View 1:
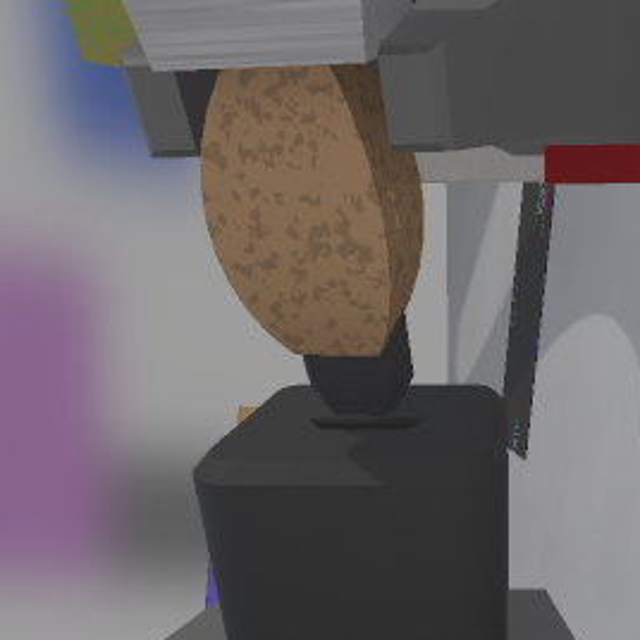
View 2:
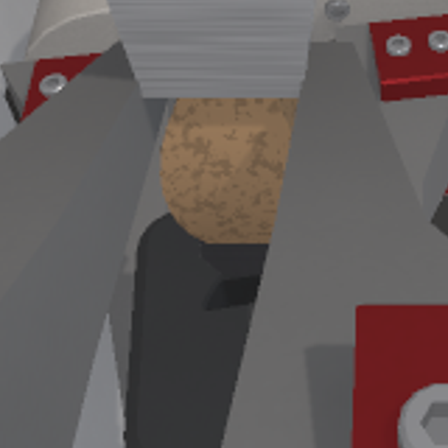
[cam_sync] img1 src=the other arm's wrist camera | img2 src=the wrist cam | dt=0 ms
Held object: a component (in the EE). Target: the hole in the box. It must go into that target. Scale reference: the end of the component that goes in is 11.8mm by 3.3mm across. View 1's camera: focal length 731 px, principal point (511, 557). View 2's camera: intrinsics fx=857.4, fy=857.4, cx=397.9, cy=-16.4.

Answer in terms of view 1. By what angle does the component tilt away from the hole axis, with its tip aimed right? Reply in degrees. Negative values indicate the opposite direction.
5
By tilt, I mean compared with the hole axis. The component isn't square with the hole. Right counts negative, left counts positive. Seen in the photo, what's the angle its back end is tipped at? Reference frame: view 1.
5°
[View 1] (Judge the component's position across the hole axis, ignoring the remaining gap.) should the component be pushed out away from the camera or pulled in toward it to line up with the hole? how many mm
pushed out away from the camera, 1.6 mm
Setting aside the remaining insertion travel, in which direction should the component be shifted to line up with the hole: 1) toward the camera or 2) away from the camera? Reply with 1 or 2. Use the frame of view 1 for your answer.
2
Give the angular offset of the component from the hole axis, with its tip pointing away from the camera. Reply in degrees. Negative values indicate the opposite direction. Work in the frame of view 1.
12
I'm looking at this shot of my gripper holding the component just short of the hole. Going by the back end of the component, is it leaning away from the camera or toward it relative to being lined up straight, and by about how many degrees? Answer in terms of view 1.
Toward the camera, 12°
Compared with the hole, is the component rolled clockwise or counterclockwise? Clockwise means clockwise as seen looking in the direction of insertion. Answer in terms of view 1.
clockwise
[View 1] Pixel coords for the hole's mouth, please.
(366, 423)
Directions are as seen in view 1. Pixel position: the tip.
(362, 410)
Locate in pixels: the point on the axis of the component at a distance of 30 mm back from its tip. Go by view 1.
(296, 82)
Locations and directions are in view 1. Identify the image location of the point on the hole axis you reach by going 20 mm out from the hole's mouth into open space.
(348, 226)
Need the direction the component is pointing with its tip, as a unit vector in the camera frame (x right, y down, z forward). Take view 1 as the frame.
[0.05, 0.77, 0.64]
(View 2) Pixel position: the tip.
(252, 267)
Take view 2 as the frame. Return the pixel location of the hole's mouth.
(253, 286)
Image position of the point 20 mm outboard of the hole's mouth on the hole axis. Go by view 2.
(234, 197)
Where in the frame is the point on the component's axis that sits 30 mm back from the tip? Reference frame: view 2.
(233, 74)
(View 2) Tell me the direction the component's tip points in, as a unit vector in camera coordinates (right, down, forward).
[-0.02, 0.88, 0.48]
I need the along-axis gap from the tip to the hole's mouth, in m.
0.0020 m
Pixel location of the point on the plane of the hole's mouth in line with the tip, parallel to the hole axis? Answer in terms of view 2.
(253, 275)
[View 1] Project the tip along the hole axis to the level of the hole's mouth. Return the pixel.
(363, 427)
